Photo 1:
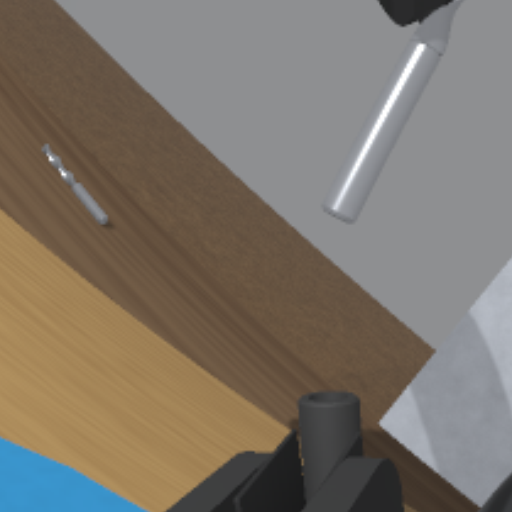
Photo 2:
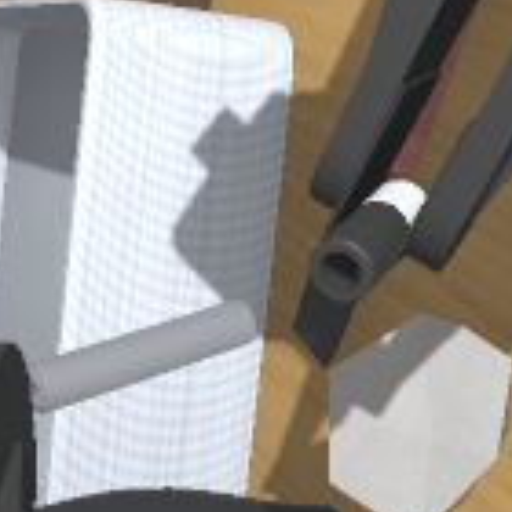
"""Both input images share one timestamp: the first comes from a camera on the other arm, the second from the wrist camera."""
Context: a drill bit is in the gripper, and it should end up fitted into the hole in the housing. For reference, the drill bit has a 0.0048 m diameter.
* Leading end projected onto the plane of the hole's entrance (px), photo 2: [328, 242]
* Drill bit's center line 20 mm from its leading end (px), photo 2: [74, 376]
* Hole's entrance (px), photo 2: [339, 272]
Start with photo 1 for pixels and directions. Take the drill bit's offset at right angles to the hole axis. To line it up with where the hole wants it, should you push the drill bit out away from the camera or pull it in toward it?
Push out
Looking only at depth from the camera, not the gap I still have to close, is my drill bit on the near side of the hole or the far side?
It's on the near side.
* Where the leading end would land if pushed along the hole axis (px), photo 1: [342, 402]
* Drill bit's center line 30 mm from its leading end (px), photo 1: [444, 15]
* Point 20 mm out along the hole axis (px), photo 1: [322, 244]
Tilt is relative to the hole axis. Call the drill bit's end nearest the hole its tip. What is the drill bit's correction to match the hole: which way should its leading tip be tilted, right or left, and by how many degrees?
Right, 27 degrees
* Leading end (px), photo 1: [336, 217]
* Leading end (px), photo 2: [245, 320]
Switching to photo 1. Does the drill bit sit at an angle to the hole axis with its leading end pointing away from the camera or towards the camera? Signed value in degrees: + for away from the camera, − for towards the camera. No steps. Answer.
-4
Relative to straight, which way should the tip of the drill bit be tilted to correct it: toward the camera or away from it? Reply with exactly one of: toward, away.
away
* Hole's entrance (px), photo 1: [328, 396]
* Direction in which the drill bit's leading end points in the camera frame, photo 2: [0.79, -0.14, 0.60]
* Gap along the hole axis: 23.6 mm
